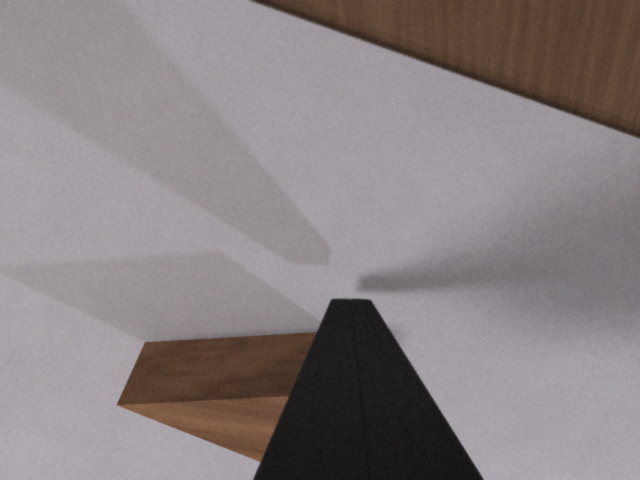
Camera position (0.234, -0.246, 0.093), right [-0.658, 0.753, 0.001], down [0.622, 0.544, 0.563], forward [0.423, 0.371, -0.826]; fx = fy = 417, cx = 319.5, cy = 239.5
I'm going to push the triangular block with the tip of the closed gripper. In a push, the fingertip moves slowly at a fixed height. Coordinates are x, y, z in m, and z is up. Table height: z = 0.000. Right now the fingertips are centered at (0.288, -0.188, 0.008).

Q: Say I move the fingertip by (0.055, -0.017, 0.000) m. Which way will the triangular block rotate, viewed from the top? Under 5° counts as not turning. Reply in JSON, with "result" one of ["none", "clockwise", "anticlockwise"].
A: {"result": "anticlockwise"}

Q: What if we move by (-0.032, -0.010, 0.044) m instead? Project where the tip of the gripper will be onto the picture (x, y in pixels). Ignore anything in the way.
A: (468, 356)

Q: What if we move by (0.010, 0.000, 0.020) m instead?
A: (327, 385)

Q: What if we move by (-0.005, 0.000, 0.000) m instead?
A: (362, 294)

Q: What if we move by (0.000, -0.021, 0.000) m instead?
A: (290, 264)

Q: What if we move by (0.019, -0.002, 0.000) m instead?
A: (300, 337)

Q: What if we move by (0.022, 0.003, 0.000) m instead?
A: (306, 349)
